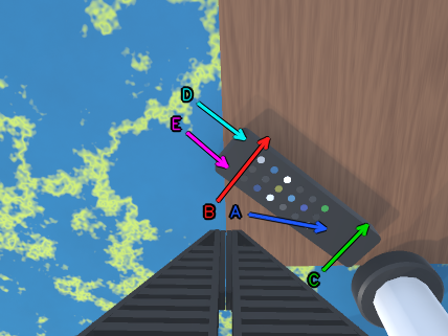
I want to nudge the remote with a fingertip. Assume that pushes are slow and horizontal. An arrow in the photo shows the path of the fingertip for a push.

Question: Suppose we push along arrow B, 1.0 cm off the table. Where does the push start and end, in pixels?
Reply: From (218, 200) to (267, 138)

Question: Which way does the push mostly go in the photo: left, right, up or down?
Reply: up

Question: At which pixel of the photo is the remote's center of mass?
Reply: (298, 200)

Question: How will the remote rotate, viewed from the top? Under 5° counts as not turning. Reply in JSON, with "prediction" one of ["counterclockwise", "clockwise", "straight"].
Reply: {"prediction": "clockwise"}
